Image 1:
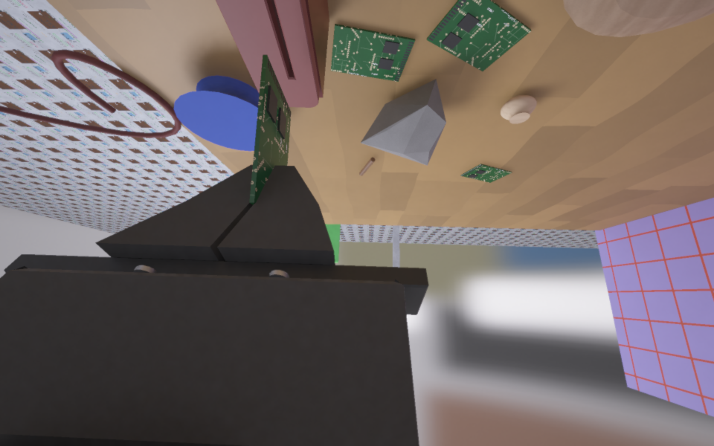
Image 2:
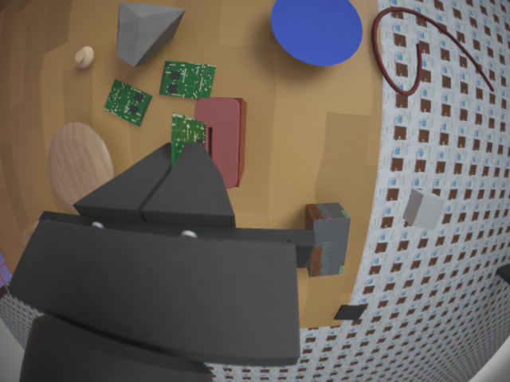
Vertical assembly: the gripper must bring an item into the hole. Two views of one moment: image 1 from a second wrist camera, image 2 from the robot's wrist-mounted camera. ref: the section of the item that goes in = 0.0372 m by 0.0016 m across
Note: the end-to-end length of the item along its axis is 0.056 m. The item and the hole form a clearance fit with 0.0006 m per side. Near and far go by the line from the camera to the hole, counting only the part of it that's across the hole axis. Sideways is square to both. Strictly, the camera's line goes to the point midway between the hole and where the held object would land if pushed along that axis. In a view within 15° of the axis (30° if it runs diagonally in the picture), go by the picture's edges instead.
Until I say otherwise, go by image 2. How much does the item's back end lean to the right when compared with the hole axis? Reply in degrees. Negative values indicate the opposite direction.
-0.3
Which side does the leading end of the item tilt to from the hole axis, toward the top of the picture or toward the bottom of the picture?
Down
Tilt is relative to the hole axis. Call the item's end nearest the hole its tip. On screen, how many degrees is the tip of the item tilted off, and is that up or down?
6.7°, down
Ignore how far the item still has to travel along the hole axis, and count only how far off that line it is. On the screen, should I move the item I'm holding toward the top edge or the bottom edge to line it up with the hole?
bottom
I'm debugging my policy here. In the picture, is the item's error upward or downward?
Upward
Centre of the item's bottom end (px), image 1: [279, 87]
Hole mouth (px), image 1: [282, 43]
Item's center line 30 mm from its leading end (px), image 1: [274, 152]
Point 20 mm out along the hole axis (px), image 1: [276, 81]
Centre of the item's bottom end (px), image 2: [203, 151]
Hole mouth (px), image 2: [209, 153]
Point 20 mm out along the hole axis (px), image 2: [203, 158]
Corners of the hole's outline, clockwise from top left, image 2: [207, 127], [211, 127], [211, 179], [207, 178]
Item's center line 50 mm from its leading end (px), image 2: [177, 155]
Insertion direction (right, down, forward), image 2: [0.03, -0.31, 0.95]
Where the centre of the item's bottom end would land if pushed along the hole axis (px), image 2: [210, 147]
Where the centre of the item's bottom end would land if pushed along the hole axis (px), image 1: [283, 53]
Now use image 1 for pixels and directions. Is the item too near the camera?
No
